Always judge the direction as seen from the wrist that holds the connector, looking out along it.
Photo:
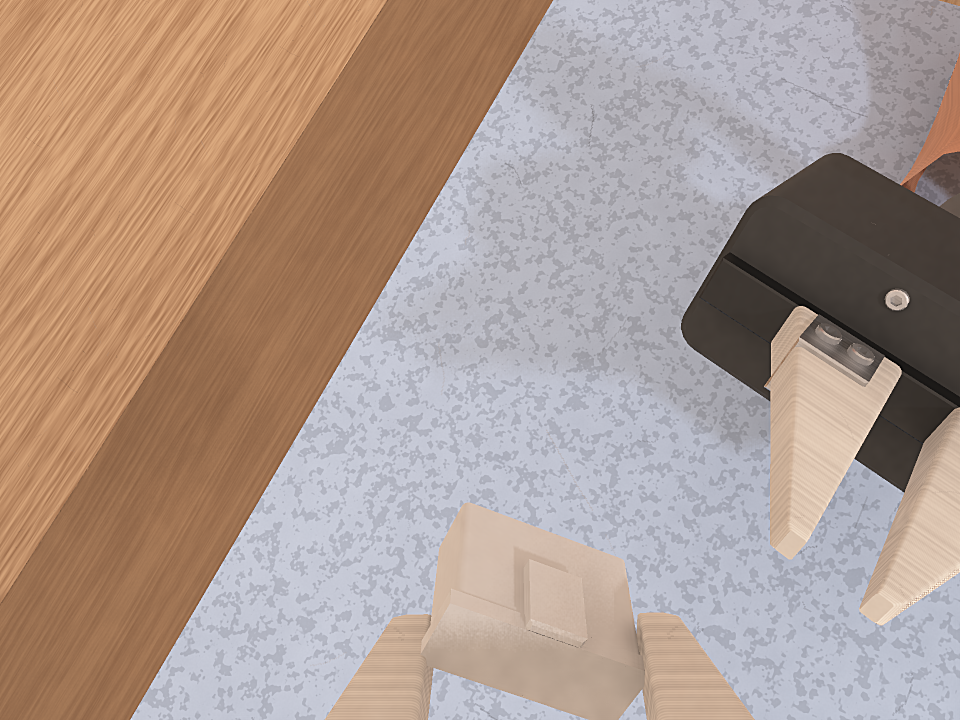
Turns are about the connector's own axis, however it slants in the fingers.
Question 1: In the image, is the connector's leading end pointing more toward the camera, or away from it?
Away
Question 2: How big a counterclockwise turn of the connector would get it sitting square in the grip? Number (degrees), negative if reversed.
26.3
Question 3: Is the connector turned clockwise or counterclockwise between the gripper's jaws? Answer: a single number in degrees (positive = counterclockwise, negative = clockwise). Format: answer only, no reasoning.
-26.3
